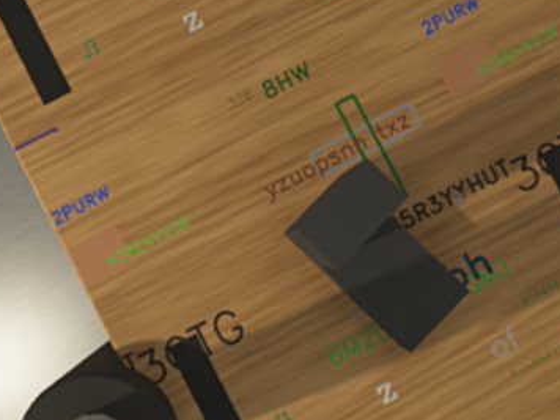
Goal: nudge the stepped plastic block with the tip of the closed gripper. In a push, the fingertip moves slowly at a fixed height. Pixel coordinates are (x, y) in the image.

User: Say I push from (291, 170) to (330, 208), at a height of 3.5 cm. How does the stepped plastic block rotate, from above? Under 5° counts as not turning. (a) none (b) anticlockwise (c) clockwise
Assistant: a
